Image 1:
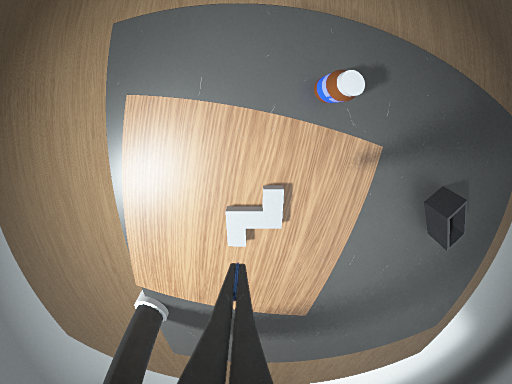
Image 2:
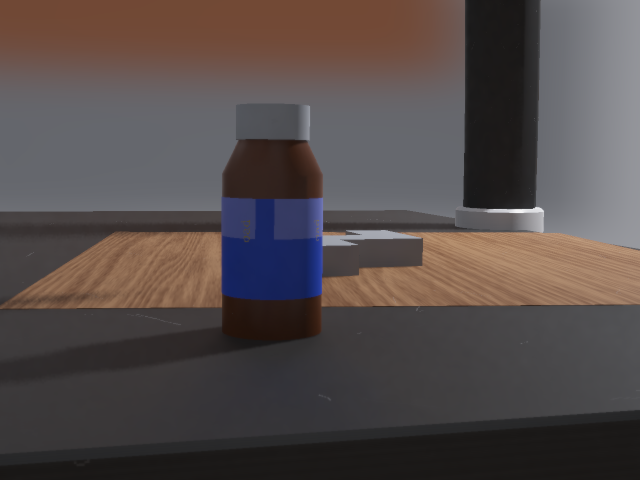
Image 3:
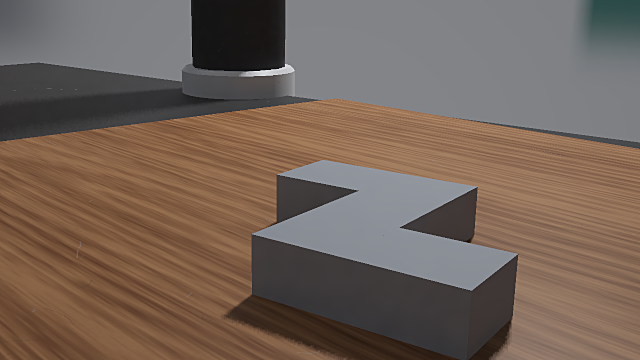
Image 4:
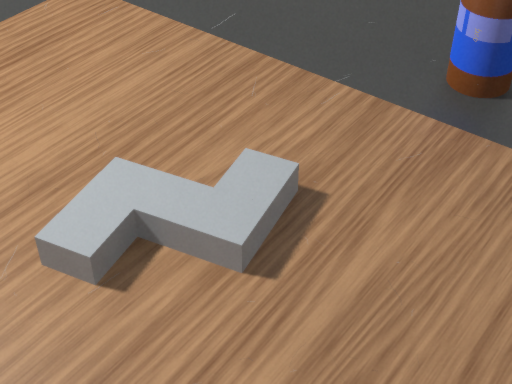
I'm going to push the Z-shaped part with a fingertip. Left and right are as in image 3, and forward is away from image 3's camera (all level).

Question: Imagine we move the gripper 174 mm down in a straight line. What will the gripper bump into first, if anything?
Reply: The table
